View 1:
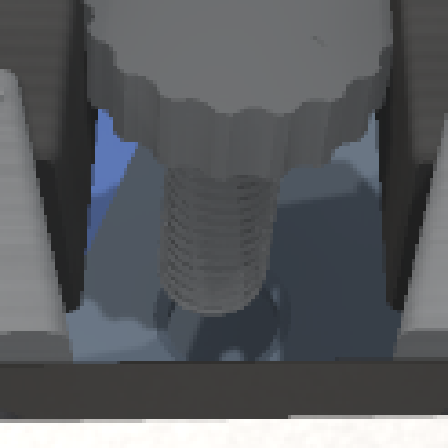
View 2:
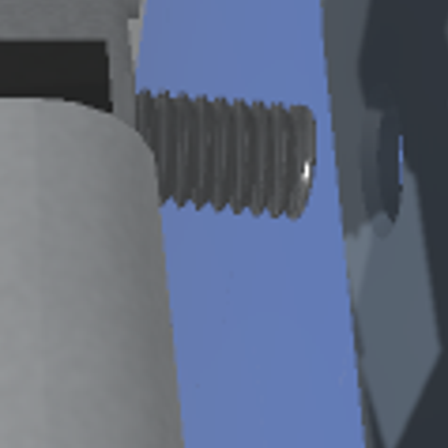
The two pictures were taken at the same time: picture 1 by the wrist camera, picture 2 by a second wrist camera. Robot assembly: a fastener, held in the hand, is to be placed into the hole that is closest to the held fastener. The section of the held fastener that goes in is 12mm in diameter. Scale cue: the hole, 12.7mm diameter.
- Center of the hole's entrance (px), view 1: (223, 313)
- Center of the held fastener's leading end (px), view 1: (211, 273)
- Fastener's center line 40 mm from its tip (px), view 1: (242, 11)
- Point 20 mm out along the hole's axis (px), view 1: (223, 216)
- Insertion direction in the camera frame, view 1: [-0.09, 0.63, 0.78]
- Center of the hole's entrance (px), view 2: (380, 160)
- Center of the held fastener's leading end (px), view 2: (303, 163)
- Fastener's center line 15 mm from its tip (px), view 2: (155, 147)
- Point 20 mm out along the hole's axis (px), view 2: (181, 162)
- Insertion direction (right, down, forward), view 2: [1.00, -0.01, 0.08]
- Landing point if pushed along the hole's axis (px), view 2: (376, 162)
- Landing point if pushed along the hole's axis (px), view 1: (212, 307)
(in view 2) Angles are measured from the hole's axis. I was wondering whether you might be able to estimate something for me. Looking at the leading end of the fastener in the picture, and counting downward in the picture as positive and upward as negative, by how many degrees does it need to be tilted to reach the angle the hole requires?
-7°
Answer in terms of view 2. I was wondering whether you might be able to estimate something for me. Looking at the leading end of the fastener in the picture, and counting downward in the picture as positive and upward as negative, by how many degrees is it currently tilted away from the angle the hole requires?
+7°
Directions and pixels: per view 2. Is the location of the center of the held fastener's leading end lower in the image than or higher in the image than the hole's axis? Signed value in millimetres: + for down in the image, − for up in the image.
0
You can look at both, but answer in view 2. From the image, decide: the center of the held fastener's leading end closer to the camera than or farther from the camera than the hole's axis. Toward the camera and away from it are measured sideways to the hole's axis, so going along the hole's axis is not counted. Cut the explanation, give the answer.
Farther
